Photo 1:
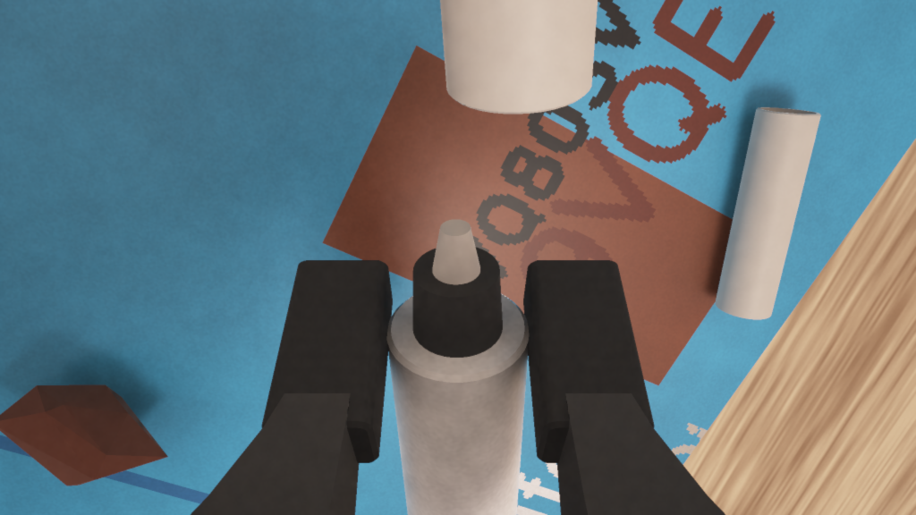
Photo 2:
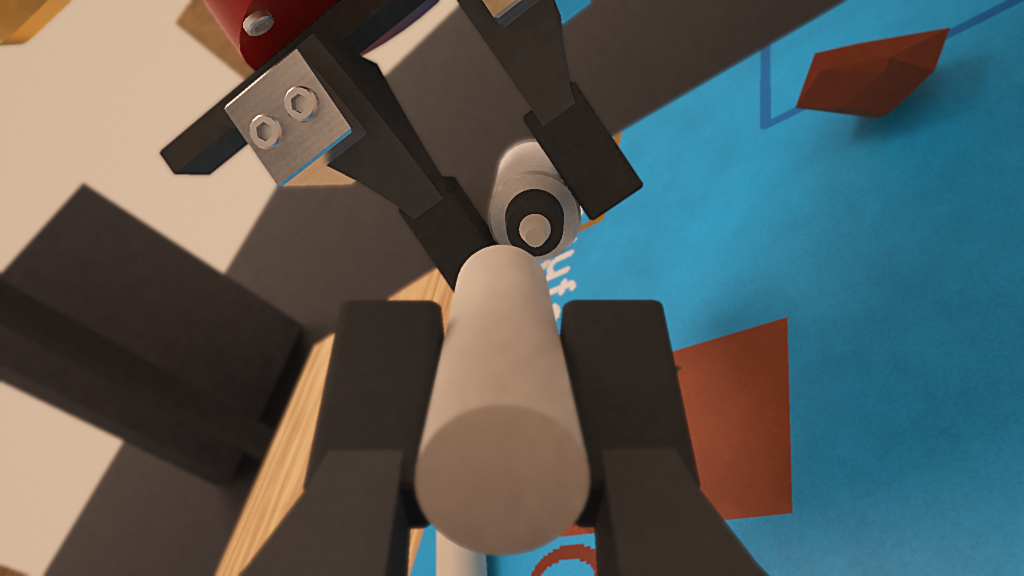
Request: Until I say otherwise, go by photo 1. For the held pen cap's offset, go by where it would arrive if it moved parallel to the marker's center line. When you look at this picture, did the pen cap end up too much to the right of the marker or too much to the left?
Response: right

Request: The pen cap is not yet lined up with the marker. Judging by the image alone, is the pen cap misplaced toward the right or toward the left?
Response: Toward the right

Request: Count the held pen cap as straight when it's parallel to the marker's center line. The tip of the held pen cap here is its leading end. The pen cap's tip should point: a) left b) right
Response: a

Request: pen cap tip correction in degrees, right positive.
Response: -2
